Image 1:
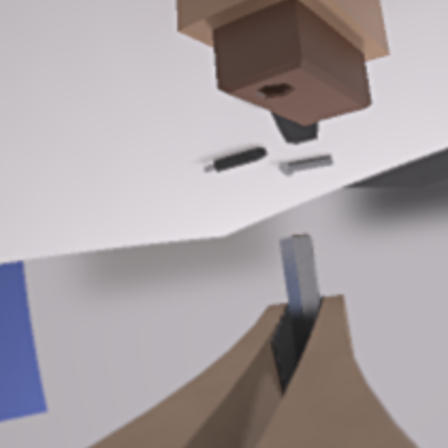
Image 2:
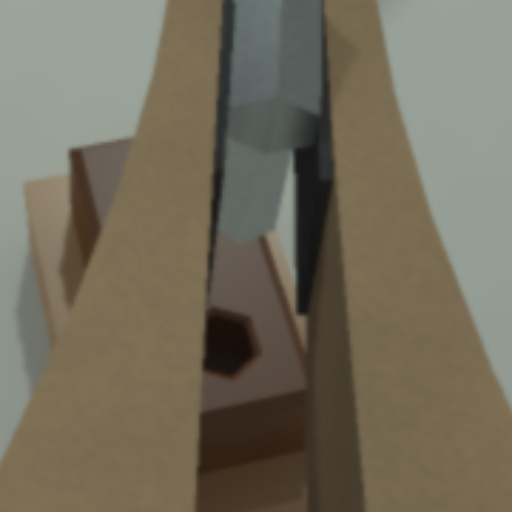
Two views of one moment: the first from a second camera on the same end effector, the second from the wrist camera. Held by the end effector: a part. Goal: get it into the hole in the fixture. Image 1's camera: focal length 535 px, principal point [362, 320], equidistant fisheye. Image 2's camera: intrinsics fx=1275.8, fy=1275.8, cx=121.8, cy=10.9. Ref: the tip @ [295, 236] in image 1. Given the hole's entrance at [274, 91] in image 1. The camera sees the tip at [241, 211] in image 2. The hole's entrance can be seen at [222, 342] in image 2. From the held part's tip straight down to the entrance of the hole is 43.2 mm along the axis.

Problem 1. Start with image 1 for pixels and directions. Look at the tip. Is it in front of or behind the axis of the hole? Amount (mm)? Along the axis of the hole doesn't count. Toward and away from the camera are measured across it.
In front, 2.9 mm

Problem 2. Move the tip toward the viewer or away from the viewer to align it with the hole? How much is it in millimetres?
Away, 2.9 mm

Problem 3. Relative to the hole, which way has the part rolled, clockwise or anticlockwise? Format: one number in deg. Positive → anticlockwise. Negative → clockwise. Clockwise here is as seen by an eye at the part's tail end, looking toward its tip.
-19

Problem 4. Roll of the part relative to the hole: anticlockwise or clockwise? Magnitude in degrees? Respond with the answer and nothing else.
Clockwise, 19°

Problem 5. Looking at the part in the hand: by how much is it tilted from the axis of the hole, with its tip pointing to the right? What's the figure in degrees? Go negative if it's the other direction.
0

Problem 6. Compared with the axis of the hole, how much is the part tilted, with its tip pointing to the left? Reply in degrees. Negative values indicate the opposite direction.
0
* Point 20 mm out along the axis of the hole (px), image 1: [283, 156]
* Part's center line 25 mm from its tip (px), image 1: [308, 327]
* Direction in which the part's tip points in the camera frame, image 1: [-0.14, -0.99, -0.07]
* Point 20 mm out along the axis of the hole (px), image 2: [233, 280]
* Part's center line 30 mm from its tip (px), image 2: [267, 64]
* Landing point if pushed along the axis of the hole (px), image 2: [215, 359]
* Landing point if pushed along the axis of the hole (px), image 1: [275, 87]

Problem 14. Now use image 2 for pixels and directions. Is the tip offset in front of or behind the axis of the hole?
In front

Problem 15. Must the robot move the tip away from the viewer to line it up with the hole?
Yes
